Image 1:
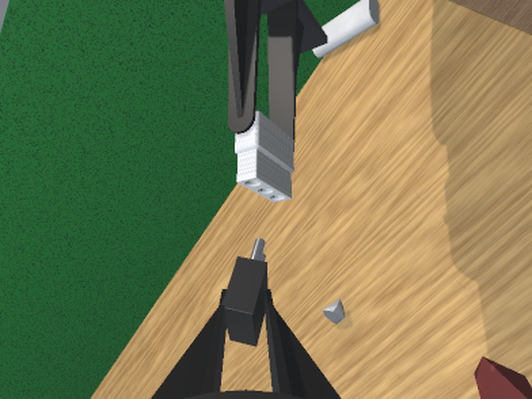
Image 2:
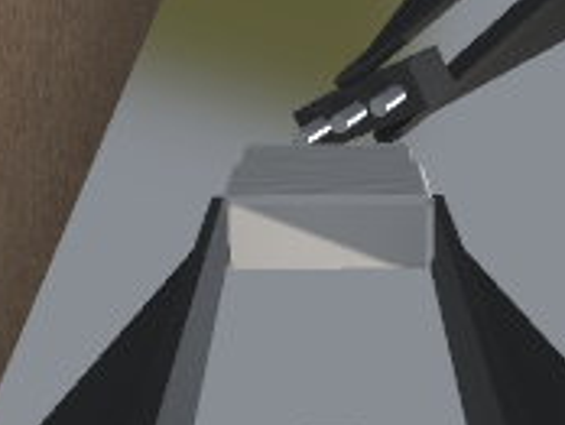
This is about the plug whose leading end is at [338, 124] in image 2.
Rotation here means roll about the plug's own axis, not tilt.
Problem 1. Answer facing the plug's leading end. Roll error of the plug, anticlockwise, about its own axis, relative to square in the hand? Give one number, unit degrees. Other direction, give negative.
-4
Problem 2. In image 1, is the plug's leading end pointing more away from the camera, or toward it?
away
